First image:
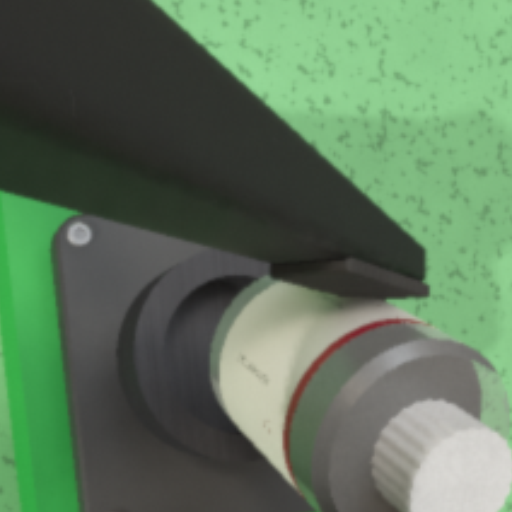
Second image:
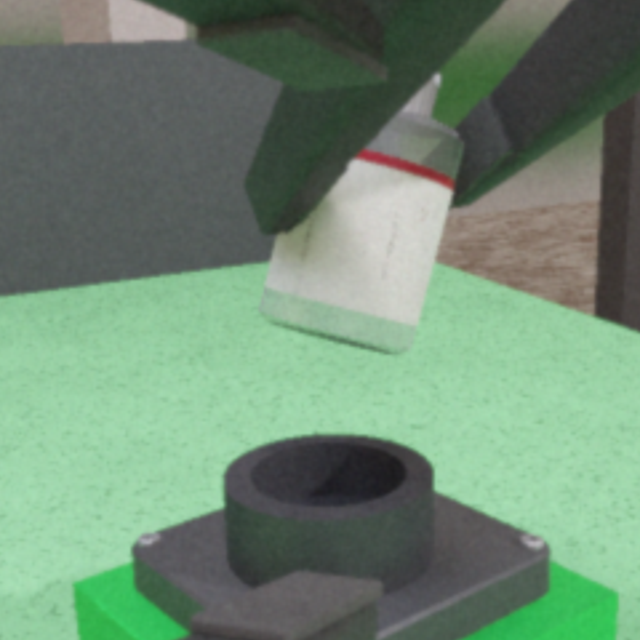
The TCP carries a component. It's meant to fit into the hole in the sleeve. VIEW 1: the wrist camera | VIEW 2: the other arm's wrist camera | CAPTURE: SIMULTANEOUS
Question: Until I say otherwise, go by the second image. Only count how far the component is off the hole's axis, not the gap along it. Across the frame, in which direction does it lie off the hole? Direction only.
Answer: right
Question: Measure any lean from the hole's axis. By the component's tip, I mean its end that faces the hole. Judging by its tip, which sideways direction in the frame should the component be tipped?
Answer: Right
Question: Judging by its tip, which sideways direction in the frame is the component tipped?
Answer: Left
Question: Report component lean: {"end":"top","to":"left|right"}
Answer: {"end":"top","to":"right"}
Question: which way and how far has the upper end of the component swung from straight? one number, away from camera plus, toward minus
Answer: +13.9°
